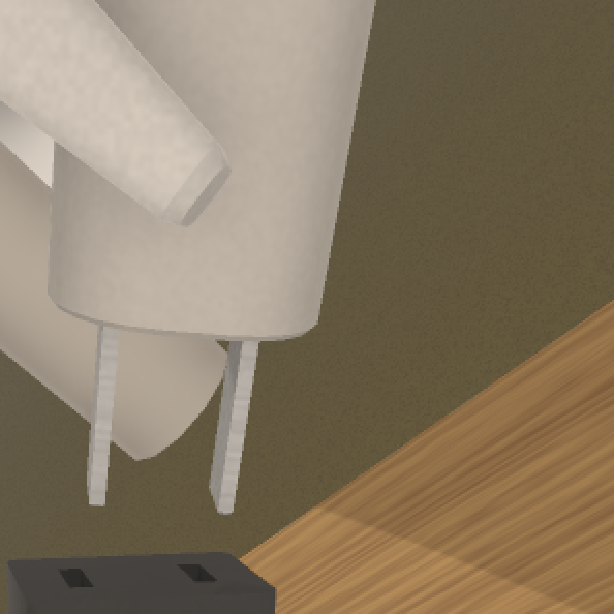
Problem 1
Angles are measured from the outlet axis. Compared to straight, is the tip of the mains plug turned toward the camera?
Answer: No
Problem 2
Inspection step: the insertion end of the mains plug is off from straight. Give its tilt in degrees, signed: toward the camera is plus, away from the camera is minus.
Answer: -12°
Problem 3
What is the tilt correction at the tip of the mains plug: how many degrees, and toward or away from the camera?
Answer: 12° toward the camera
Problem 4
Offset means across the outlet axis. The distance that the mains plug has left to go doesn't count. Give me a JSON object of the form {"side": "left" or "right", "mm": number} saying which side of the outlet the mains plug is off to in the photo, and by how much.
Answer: {"side": "right", "mm": 2.0}
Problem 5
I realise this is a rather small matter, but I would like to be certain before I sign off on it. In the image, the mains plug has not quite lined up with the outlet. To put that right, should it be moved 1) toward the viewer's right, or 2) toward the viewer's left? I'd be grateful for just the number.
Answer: 2
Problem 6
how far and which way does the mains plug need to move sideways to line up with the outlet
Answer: 2.0 mm left
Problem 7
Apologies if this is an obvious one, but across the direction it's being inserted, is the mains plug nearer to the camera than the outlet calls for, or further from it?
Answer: further
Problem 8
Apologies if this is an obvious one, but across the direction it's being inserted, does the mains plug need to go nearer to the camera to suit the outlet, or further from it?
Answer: nearer
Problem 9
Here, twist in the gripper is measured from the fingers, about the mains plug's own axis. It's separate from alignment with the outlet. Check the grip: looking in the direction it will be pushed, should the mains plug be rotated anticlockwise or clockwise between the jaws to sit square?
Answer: It should be rotated clockwise between the jaws.
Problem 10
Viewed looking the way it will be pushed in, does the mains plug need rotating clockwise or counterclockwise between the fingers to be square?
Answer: clockwise
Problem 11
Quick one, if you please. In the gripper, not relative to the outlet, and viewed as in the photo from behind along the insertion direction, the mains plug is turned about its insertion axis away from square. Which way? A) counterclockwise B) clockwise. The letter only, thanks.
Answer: A
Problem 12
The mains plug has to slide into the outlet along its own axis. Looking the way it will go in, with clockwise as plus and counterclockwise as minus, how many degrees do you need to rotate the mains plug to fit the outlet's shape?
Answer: -8°
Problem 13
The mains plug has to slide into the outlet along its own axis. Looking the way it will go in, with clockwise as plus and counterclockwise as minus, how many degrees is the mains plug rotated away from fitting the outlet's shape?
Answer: +8°
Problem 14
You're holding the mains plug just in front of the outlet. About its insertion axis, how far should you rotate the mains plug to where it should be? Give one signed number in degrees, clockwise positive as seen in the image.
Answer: -8°
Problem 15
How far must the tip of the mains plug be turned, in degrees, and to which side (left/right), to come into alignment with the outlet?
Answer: 5 degrees, right
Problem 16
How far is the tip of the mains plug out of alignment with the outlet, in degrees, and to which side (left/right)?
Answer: 5 degrees, left
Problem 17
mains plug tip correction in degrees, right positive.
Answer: 5
